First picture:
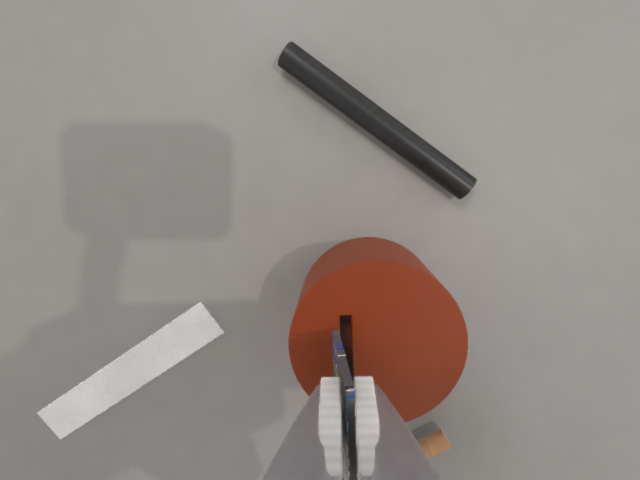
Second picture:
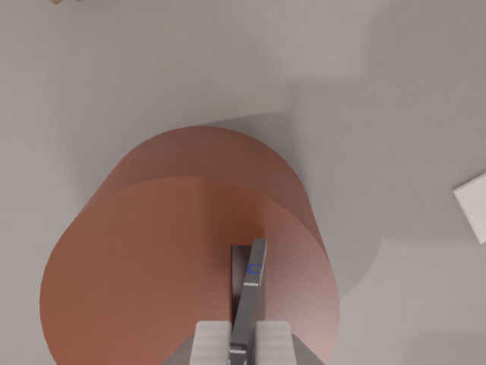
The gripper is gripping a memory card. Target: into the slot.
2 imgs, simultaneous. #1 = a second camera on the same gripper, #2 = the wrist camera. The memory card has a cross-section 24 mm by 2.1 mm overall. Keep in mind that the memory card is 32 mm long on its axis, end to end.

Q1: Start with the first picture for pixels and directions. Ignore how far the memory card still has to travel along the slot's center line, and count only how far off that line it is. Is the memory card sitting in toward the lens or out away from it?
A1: out

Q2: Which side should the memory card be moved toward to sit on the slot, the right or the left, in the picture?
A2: right

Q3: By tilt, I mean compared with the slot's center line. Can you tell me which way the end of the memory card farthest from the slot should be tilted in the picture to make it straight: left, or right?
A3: Left

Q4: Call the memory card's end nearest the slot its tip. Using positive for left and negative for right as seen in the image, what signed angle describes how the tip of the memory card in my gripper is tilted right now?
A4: 7°
